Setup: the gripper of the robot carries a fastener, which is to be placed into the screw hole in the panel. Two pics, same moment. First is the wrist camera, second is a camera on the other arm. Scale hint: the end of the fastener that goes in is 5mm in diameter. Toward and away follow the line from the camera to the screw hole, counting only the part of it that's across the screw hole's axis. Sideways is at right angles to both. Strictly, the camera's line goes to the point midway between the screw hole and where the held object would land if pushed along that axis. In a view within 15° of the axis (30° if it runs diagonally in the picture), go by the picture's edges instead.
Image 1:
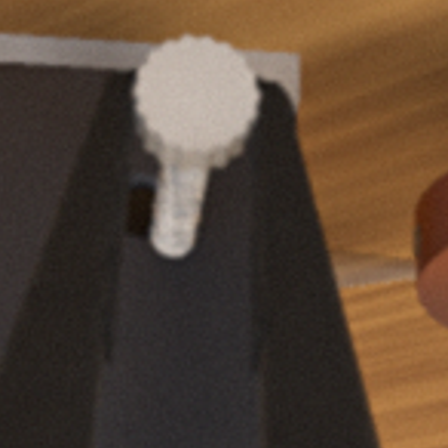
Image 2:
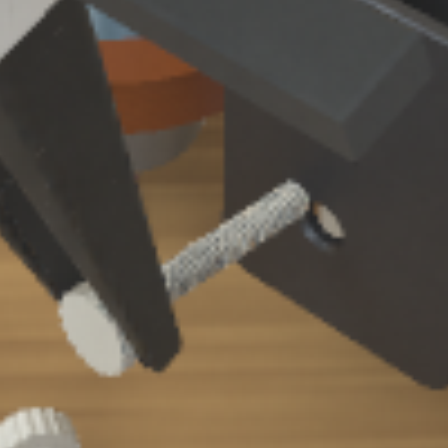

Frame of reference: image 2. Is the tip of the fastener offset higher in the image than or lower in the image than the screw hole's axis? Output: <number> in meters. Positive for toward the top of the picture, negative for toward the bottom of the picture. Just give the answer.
+0.005
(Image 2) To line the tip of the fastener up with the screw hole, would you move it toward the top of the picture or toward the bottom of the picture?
Down
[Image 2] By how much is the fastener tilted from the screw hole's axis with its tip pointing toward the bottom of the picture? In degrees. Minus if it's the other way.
+2
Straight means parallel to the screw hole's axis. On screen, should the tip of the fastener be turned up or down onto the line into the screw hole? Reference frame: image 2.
up
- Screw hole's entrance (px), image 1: [142, 205]
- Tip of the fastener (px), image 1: [172, 235]
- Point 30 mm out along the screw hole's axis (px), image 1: [145, 90]
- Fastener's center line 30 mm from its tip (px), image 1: [191, 122]
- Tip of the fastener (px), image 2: [297, 197]
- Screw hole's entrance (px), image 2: [320, 227]
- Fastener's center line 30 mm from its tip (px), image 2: [132, 307]
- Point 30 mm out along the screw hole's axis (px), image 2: [163, 343]
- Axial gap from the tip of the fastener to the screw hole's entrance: 0.001 m
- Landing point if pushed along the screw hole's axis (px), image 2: [300, 194]
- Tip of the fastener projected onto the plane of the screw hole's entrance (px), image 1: [172, 237]
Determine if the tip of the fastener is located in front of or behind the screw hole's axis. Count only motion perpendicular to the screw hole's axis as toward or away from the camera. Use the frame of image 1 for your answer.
In front
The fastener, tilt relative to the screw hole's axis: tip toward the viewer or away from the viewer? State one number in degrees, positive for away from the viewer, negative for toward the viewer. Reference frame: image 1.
0
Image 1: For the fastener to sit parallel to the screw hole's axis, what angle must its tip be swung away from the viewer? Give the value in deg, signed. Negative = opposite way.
0
